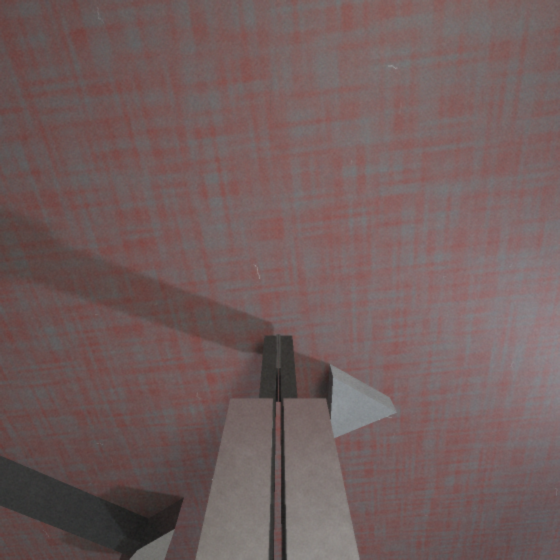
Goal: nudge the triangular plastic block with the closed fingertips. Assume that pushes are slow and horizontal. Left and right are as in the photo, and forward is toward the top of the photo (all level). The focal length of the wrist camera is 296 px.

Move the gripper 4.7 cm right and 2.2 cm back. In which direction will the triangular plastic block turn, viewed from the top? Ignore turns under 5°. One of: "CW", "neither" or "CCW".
CW
